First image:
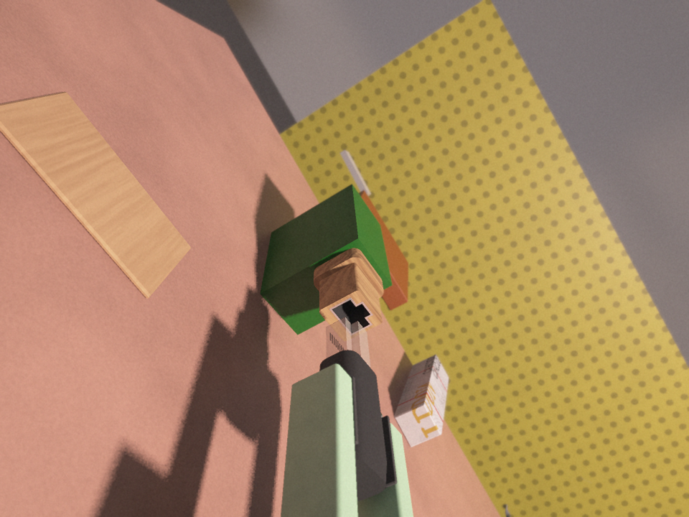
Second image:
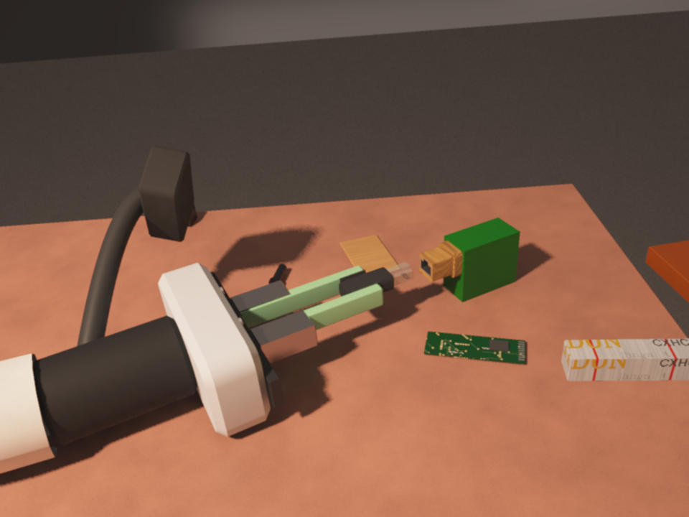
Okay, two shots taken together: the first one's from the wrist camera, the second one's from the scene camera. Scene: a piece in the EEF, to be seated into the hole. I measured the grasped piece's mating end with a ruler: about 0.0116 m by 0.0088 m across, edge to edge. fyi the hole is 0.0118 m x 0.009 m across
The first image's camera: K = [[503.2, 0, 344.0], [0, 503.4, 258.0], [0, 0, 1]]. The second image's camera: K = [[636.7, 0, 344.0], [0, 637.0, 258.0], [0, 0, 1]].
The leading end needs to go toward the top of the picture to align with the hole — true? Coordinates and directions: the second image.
No
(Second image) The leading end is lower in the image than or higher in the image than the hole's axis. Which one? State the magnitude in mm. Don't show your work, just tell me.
Higher, 1.9 mm
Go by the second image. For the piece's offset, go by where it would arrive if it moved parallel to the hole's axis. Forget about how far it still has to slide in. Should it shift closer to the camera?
Yes
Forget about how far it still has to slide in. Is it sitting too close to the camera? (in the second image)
No
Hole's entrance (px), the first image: (351, 316)
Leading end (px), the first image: (346, 334)
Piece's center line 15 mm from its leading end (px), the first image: (348, 371)
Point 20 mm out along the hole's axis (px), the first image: (354, 361)
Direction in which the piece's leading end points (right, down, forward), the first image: [-0.03, -0.53, 0.85]
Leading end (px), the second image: (408, 270)
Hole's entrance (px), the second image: (425, 267)
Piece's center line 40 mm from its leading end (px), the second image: (354, 289)
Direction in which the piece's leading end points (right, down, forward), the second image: [0.89, -0.30, 0.35]
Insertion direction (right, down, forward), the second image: [0.89, -0.30, 0.35]
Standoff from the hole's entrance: 11.3 mm
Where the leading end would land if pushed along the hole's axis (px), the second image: (423, 265)
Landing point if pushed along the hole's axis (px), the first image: (345, 310)
